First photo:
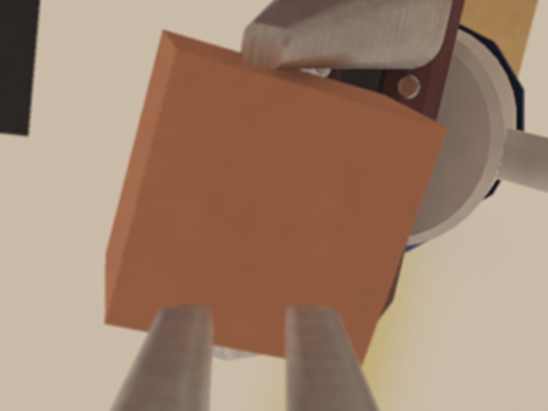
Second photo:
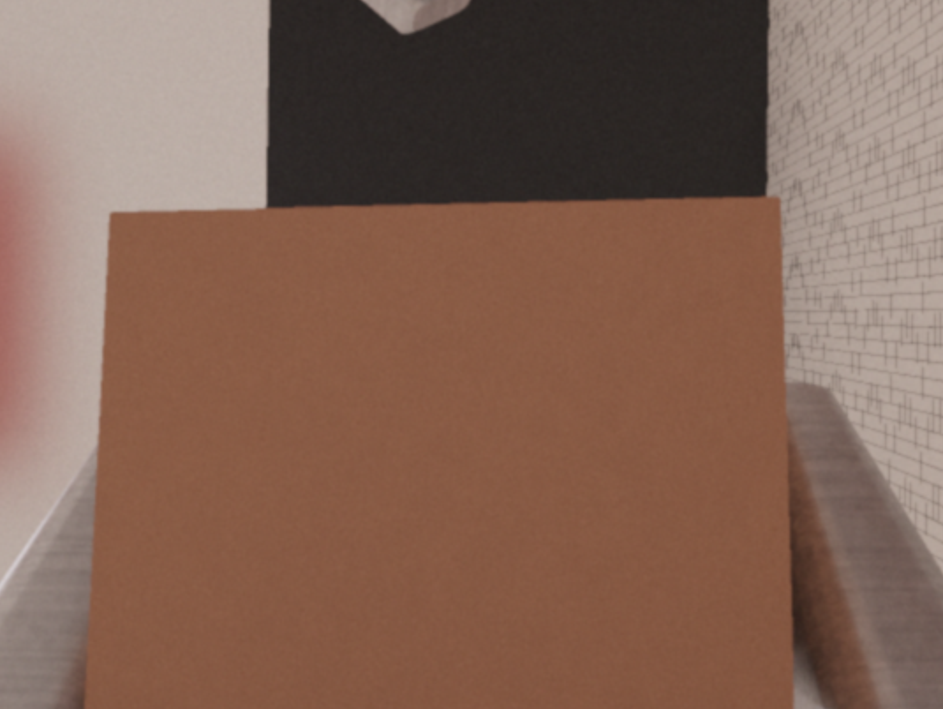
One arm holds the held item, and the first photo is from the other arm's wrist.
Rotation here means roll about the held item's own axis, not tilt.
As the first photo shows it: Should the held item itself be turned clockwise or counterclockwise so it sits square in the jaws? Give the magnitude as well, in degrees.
Counterclockwise, 7°
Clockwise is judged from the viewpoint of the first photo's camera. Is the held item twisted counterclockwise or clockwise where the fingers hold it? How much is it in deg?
Clockwise, 7°
